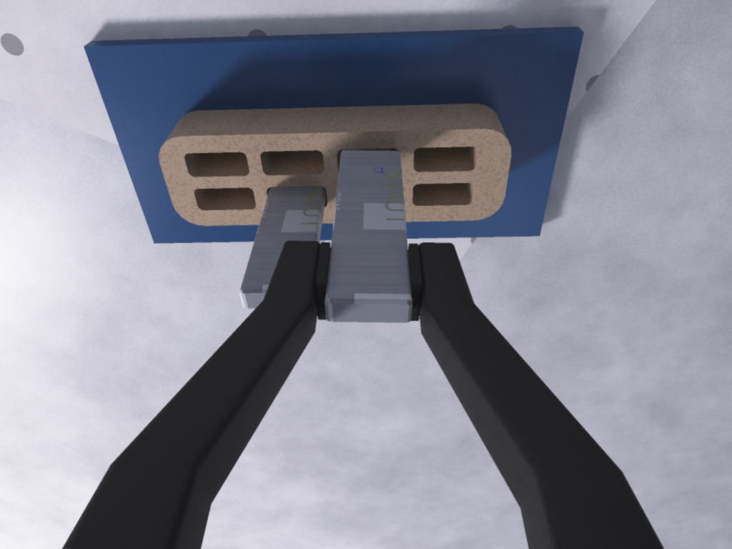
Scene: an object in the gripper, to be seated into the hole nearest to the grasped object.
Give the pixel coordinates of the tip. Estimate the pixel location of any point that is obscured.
(370, 159)
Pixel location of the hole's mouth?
(368, 161)
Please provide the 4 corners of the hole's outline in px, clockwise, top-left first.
(336, 149), (400, 148), (399, 172), (338, 173)
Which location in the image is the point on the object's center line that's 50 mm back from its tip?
(369, 254)
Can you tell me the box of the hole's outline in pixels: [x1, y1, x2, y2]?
[336, 148, 400, 173]
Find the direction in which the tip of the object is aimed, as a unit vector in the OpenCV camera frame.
[0.01, -0.63, 0.77]
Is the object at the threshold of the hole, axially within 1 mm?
no
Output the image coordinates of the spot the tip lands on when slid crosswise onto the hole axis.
(368, 166)
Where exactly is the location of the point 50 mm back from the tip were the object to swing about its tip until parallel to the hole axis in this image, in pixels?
(369, 254)
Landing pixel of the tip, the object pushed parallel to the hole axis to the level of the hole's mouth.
(370, 154)
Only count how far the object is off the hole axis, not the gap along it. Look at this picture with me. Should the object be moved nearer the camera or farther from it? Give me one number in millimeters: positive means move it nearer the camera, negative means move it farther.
-3 mm
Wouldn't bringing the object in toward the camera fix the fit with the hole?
No
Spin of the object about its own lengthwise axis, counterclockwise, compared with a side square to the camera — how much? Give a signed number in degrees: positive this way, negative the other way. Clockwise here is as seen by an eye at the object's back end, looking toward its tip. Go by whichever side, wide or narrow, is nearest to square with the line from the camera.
0.0
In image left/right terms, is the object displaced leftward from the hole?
No
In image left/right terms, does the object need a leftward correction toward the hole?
Yes
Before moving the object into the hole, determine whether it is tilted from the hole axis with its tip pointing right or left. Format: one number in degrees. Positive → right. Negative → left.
0.0
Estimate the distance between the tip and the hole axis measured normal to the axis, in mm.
3 mm
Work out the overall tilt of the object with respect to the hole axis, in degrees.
0.0 degrees
